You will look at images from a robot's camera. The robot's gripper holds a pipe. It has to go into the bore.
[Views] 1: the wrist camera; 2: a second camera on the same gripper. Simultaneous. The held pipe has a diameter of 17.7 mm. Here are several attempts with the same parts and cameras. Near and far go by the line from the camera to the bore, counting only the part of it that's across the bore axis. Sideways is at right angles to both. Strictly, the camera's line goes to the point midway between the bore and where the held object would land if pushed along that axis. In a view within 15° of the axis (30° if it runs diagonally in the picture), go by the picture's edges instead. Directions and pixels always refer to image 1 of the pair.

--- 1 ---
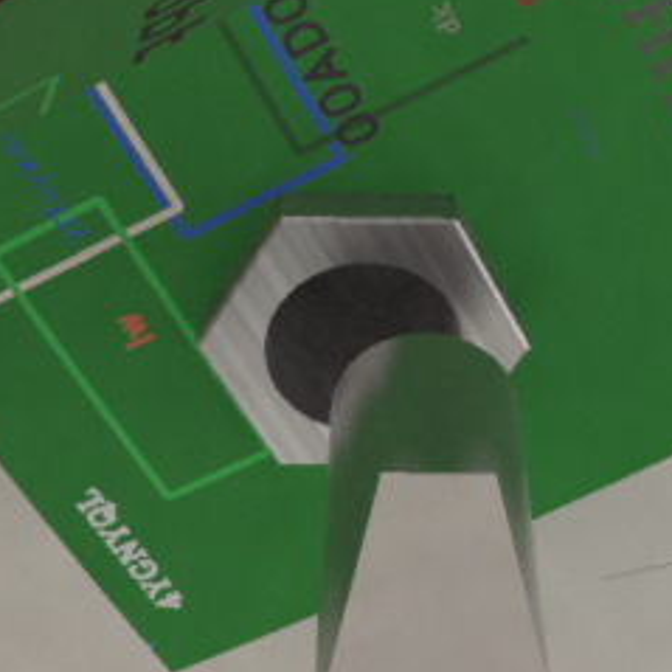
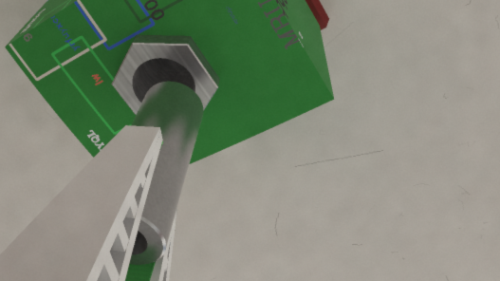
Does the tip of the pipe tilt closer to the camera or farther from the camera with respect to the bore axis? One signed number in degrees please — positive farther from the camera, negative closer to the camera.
1

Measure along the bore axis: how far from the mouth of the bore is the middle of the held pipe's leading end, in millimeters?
12 mm

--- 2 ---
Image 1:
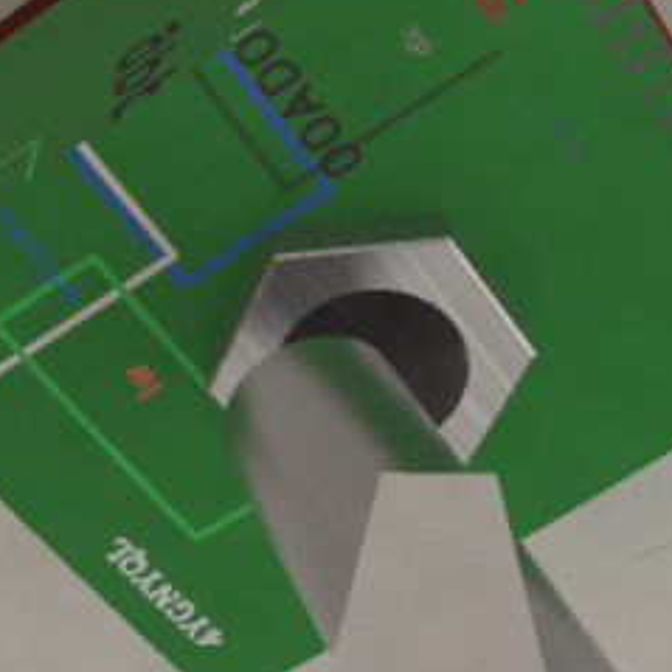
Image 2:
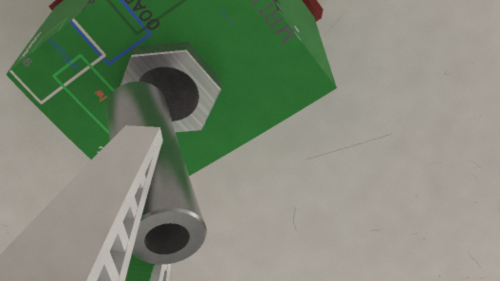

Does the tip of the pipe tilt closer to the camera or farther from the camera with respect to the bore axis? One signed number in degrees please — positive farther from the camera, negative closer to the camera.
-3

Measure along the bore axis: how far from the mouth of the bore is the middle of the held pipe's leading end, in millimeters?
13 mm

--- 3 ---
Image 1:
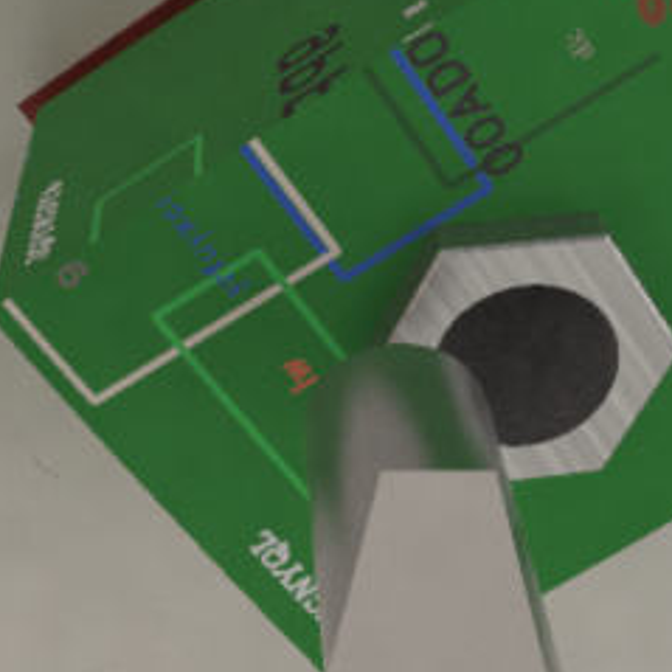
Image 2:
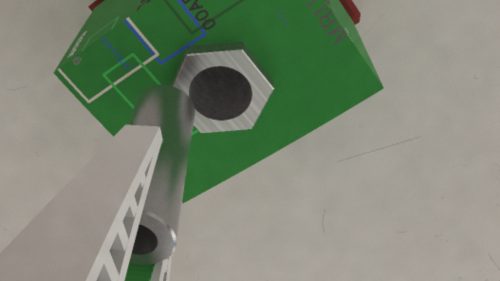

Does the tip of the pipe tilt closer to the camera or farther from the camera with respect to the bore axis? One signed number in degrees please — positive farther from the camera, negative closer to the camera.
1

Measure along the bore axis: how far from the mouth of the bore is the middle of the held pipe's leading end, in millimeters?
15 mm

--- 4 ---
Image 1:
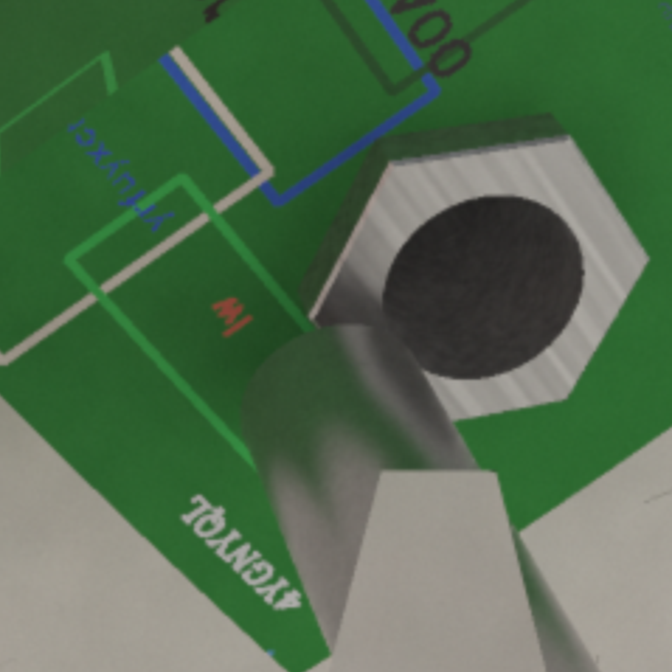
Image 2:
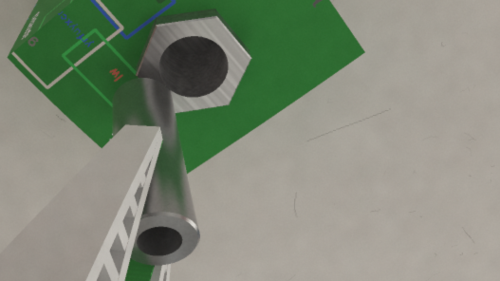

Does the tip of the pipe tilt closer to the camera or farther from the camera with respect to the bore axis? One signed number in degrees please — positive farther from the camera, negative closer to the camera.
-4

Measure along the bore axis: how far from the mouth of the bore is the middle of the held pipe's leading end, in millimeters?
4 mm

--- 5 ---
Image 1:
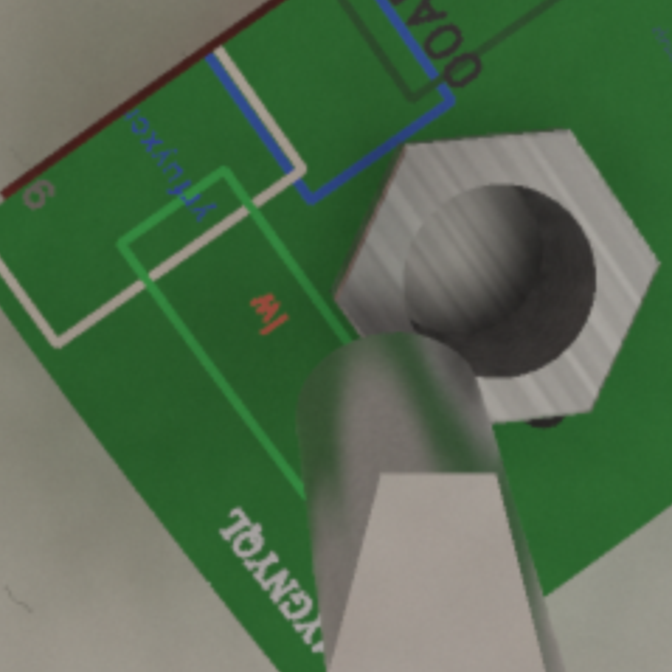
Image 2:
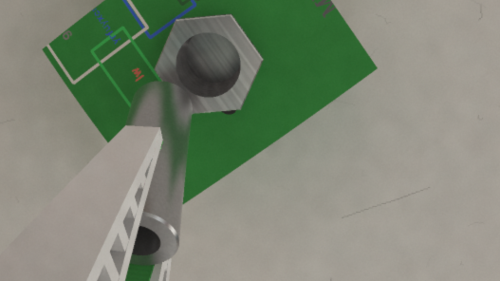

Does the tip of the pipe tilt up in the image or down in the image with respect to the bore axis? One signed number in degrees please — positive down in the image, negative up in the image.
-22

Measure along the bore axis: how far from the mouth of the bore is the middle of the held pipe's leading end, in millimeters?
12 mm
